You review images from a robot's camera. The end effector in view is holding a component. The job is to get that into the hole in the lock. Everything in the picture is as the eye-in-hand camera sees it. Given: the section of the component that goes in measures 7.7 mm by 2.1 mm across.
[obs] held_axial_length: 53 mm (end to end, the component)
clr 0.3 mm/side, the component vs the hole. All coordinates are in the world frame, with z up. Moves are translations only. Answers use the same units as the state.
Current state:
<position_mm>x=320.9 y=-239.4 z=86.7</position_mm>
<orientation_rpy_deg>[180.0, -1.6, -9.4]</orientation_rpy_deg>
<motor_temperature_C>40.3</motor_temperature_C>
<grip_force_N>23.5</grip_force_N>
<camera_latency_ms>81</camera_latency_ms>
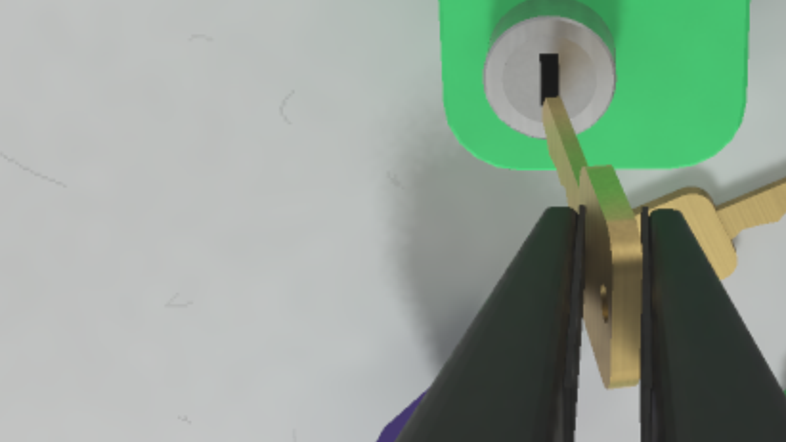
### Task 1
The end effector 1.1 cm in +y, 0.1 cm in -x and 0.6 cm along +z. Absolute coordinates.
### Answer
x=319.9 y=-228.4 z=92.7
